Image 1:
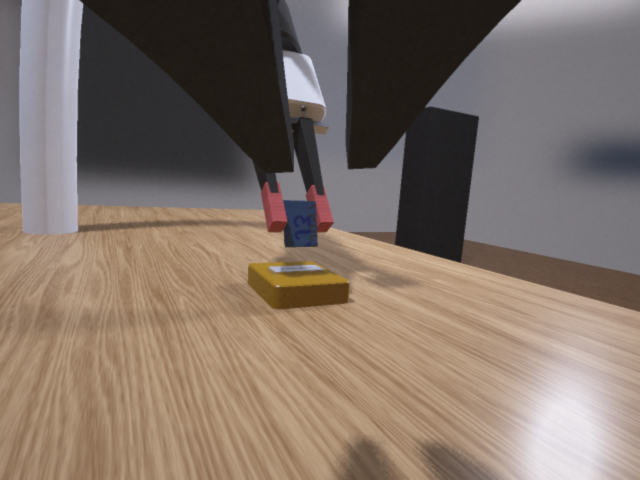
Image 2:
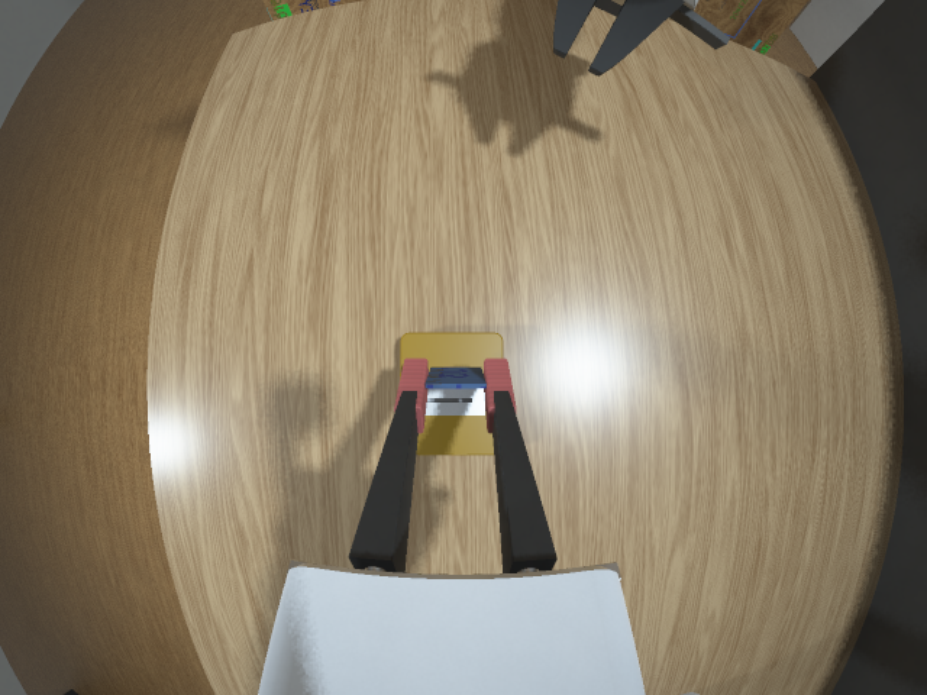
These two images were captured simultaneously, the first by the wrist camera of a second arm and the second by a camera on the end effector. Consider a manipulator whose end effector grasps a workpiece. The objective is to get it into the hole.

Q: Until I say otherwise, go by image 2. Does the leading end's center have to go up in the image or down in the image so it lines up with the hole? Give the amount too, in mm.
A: 15.4 mm down
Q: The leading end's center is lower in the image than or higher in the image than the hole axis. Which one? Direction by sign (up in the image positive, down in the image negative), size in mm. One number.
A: 15.4
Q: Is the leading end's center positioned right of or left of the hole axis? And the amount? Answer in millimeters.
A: 3.9 mm right
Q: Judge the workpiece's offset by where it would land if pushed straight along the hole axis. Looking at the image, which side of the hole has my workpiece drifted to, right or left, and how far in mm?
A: Right, 3.9 mm
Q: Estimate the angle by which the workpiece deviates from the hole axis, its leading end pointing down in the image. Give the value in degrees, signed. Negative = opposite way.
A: -14
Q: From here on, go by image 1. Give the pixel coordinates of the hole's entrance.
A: (296, 268)
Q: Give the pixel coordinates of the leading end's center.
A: (301, 247)
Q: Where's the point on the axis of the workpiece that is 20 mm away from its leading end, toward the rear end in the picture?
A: (300, 218)
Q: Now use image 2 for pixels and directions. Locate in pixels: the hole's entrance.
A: (448, 400)
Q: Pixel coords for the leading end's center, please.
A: (456, 369)
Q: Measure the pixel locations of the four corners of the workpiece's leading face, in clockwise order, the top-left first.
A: (430, 367), (481, 367), (481, 371), (430, 371)
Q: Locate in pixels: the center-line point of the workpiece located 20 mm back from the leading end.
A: (455, 379)
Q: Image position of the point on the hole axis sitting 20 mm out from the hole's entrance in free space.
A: (447, 402)
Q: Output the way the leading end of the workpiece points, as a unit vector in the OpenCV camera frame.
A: [-0.01, -0.12, 0.99]
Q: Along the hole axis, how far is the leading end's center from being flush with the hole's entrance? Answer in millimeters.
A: 18.7 mm
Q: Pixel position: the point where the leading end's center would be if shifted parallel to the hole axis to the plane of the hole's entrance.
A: (456, 371)
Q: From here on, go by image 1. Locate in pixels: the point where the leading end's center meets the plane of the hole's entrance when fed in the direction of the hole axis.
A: (299, 273)
